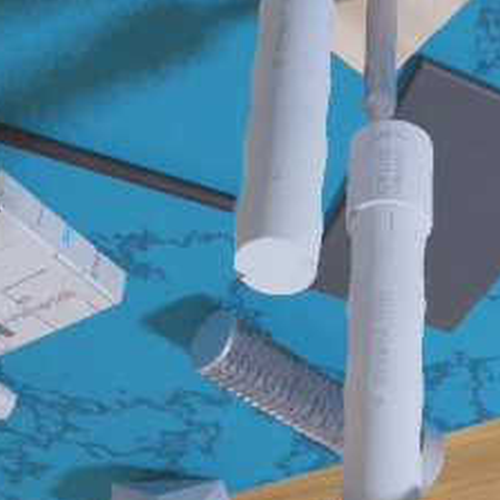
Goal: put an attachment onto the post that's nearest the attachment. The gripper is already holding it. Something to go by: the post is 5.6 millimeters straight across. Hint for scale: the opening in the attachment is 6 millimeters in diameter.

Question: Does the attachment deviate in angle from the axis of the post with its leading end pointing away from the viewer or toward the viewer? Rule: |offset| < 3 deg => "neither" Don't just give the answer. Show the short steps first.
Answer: Leading end at (391, 148)
50 mm back along its center line: (382, 433)
If it were straight, that would be at (386, 407)
The difference has a component of 30.9 px away from the viewer
At about 3.66 px/mm, that's 30.9 / 3.66 = 8.4 mm
Its back end leans asin(8.4 / 50) = 10° that way, so its leading end points toward the viewer
So: toward

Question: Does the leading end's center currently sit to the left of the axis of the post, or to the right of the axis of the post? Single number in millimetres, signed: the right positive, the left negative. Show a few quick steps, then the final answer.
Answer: Leading end at (391, 148), post at (379, 107)
Gap along the axis ≈ 10.2 mm
Pushed straight on, it lands at (391, 104)
Its miss has a component of 12.5 px to the right
Scale that way ≈ 5.9 px/mm
Offset = 12.5 / 5.9 = 2.1 mm
So: 2.1

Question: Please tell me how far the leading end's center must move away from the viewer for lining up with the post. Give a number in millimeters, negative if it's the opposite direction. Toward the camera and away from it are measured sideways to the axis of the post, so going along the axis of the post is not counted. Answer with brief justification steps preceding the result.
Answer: Leading end at (391, 148), post at (379, 107)
Gap along the axis ≈ 10.2 mm
Pushed straight on, it lands at (391, 104)
Its miss has a component of 3.3 px toward the viewer
Scale that way ≈ 5.12 px/mm
Offset = 3.3 / 5.12 = 0.6 mm
So: 0.6

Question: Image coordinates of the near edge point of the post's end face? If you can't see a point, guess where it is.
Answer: (379, 93)

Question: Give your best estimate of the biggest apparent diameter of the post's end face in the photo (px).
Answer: 33 px

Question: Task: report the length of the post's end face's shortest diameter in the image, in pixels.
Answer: 28 px

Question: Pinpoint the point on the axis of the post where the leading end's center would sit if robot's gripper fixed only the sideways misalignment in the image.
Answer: (378, 151)
